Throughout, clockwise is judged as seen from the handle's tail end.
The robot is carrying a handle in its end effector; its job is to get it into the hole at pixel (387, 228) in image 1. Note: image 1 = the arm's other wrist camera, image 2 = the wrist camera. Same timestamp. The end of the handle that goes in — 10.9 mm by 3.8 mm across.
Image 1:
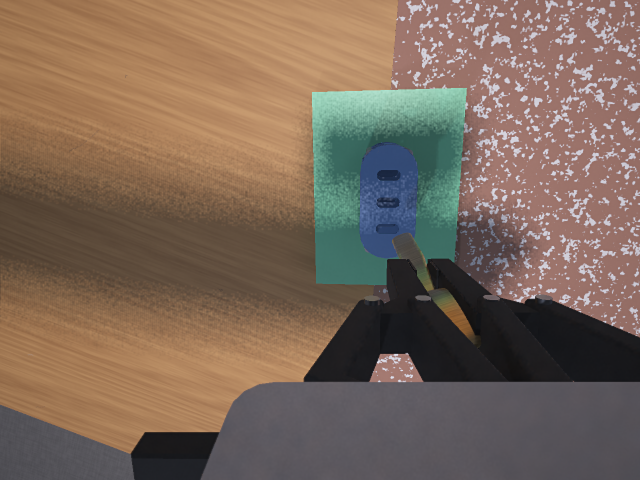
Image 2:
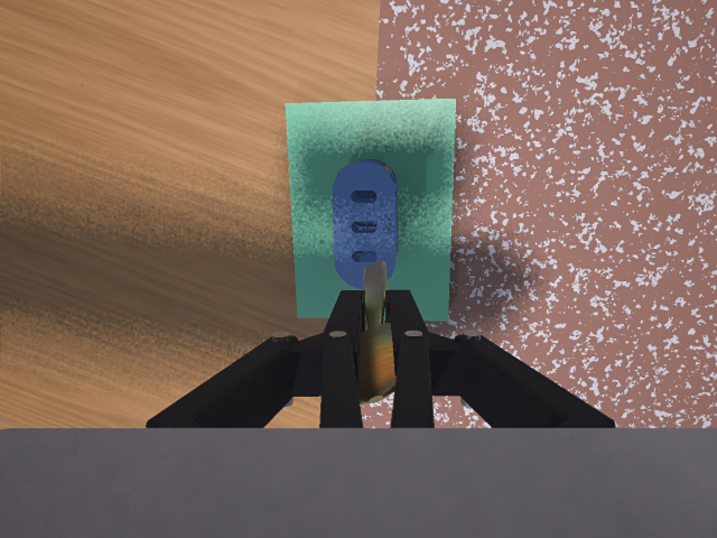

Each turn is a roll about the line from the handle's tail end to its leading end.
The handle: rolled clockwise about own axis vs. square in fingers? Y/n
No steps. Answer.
No
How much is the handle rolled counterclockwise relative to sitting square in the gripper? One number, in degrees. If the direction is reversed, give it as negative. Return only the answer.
24
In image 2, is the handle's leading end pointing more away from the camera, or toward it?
Away
